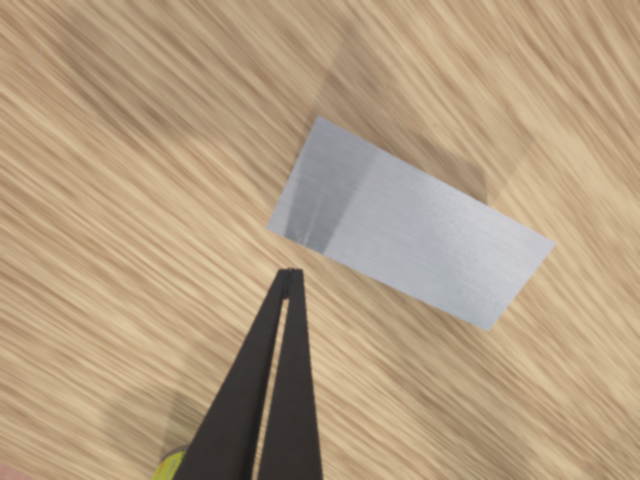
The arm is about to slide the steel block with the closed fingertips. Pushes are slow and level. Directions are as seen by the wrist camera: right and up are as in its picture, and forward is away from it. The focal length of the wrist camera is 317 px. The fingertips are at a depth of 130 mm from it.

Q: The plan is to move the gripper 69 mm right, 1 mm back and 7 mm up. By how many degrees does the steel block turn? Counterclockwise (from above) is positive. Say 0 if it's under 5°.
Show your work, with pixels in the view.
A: The push goes from (291, 272) to (460, 255).
In the view, it goes mostly right.
The center of mass is at (396, 218). Projected to the push's height, it's at (404, 226).
The push's line passes below the center of mass.
Pushing right, below the center of mass, turns it counterclockwise.
Answer: 21
